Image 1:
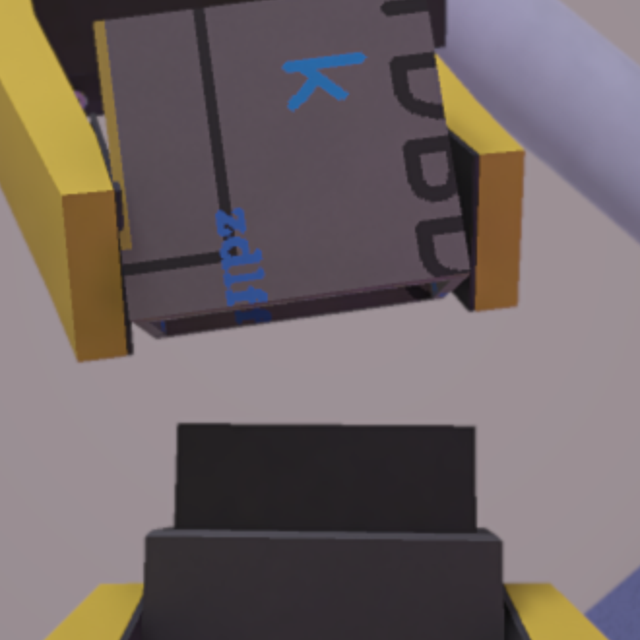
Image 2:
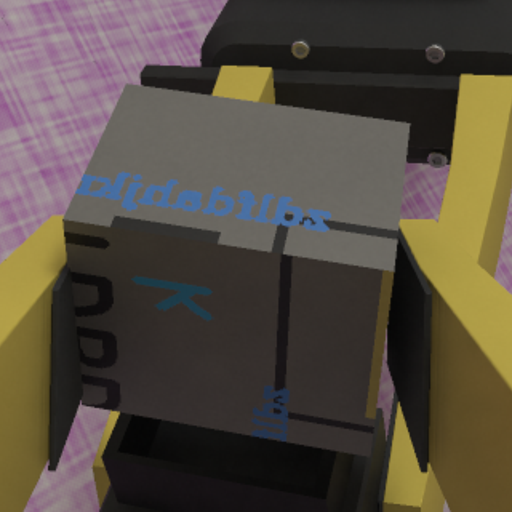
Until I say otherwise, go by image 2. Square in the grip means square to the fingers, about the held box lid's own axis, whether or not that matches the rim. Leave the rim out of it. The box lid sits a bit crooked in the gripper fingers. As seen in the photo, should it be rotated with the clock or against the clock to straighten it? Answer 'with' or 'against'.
against
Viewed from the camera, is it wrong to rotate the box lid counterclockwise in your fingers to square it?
No
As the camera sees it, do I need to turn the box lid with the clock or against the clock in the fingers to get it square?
against
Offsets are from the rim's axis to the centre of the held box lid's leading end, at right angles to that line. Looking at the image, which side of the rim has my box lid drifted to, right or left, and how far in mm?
Right, 3.5 mm
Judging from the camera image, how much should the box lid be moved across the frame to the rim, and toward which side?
3.5 mm toward the left
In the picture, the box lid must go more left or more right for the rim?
More left
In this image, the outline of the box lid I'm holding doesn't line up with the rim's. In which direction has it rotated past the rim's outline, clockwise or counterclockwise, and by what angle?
Counterclockwise, 5°.
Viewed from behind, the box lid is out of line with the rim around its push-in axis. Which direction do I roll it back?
Clockwise
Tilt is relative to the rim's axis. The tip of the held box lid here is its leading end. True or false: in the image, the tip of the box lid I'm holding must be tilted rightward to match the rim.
True
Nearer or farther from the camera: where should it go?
farther
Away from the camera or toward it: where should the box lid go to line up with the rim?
Away from it
